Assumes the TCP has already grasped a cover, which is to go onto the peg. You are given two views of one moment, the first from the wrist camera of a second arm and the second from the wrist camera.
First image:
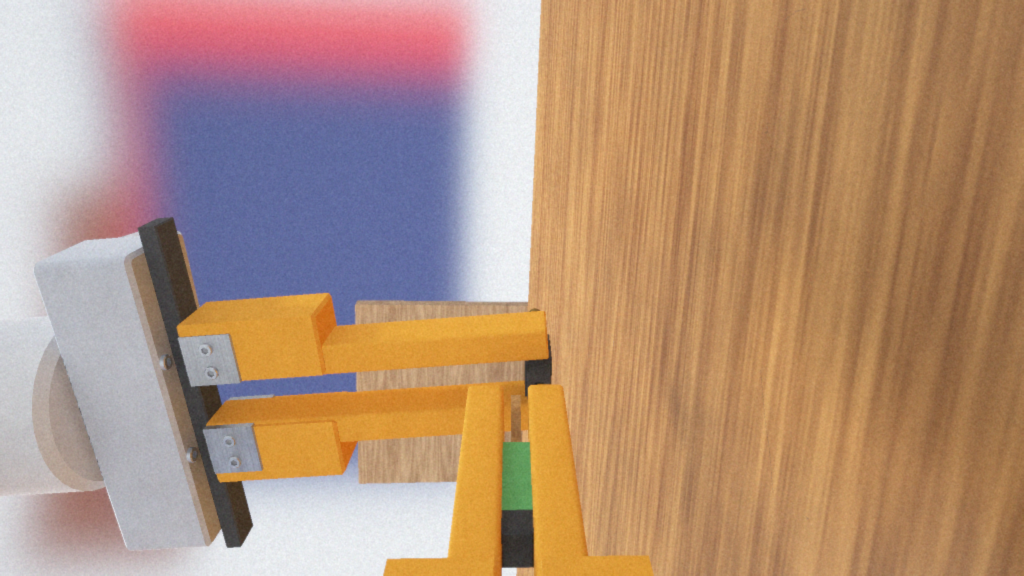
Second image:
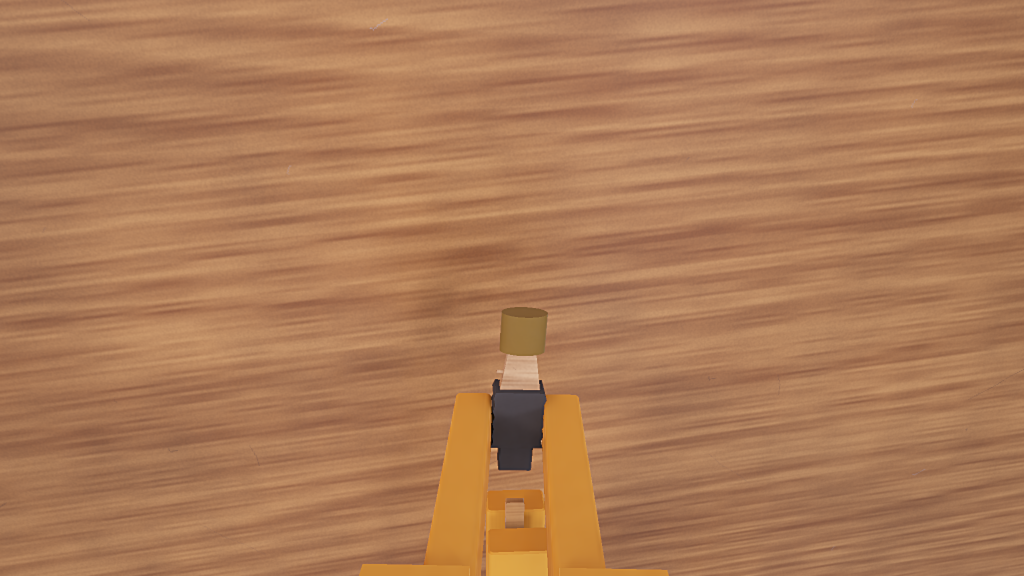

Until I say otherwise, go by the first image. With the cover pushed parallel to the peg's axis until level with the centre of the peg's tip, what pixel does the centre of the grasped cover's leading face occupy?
(540, 401)

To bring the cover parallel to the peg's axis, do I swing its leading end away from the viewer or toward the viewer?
toward

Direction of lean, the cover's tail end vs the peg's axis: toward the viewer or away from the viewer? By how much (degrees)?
toward, 3 deg

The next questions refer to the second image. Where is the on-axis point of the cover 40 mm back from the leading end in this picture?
(522, 339)

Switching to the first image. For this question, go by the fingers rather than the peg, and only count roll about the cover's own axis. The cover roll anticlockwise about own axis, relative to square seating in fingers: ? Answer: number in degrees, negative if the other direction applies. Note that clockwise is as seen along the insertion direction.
5

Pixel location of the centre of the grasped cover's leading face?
(539, 390)

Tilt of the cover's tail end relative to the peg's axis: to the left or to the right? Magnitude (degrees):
0 deg

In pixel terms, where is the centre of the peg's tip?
(515, 402)

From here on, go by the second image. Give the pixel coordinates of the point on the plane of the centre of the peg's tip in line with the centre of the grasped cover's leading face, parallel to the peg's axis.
(513, 484)

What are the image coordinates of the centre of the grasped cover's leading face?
(513, 463)

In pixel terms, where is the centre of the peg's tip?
(514, 500)

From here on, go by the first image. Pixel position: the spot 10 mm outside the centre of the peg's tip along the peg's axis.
(515, 386)

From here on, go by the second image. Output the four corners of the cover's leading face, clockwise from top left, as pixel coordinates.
(496, 456), (528, 457), (531, 471), (498, 471)

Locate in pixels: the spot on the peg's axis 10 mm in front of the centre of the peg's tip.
(515, 470)

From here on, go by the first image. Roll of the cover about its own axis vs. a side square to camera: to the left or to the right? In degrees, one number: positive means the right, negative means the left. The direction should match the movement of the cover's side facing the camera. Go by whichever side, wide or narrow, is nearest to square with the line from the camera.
4

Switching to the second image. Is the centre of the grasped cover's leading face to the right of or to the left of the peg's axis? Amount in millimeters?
left, 0.5 mm

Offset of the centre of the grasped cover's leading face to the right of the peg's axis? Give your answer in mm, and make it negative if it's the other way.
-0.5
